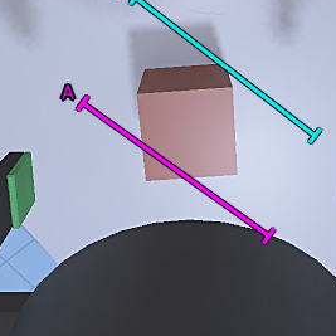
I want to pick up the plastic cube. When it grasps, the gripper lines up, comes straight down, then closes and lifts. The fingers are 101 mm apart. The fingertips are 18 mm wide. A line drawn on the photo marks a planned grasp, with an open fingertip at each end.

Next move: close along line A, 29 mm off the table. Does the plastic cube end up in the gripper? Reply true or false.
false
